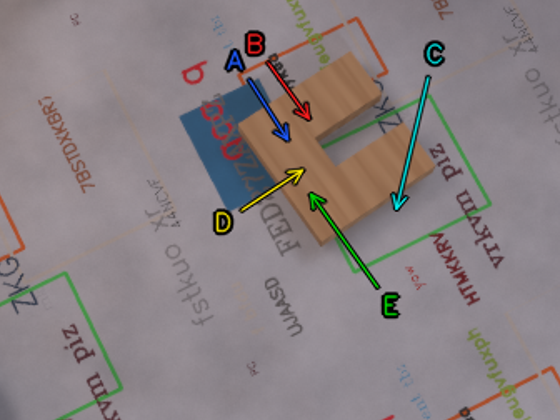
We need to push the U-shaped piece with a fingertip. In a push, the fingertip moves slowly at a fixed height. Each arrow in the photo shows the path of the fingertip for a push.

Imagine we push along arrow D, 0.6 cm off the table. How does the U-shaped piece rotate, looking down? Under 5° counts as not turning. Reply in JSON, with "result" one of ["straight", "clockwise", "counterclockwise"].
{"result": "straight"}
